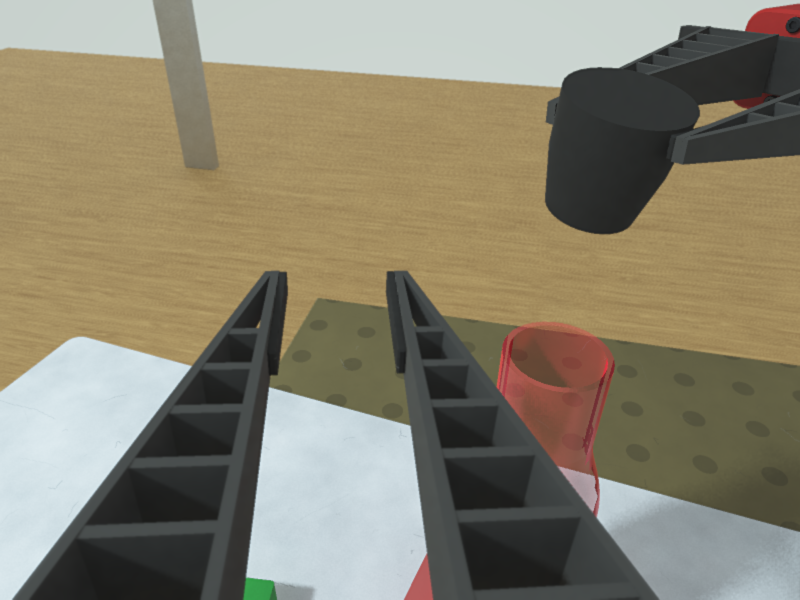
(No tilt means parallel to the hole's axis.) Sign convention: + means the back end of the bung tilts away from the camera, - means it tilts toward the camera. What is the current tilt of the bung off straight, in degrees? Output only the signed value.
-8

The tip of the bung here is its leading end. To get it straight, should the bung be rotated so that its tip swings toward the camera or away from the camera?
Toward the camera

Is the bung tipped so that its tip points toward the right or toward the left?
Its tip points toward the left.

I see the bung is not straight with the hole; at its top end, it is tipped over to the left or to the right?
It is tipped to the right.

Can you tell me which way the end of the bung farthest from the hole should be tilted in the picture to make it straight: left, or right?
Left
